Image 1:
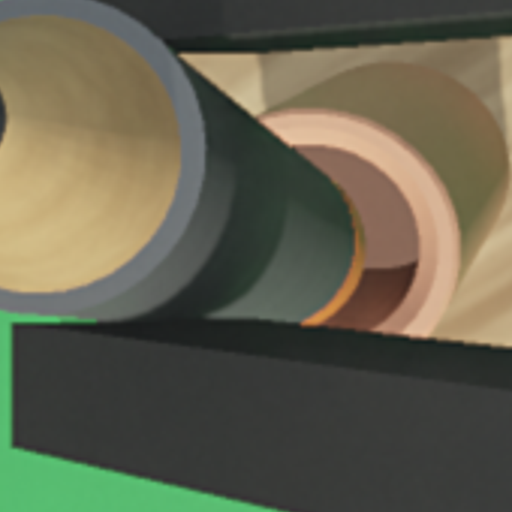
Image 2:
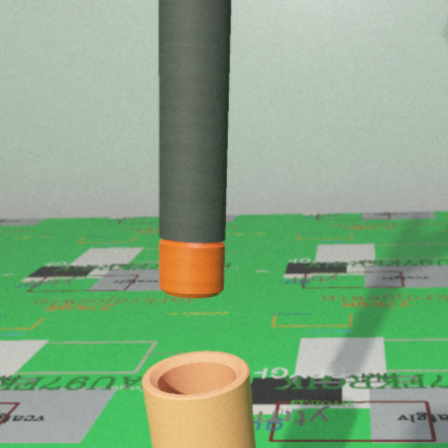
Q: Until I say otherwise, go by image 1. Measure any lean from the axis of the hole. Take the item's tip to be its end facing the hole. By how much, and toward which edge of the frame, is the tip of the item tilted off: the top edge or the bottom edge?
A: 10° toward the bottom edge

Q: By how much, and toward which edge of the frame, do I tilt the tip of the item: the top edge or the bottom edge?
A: 10° toward the top edge

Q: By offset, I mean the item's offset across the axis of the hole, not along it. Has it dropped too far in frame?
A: No

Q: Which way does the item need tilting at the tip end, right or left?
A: Right
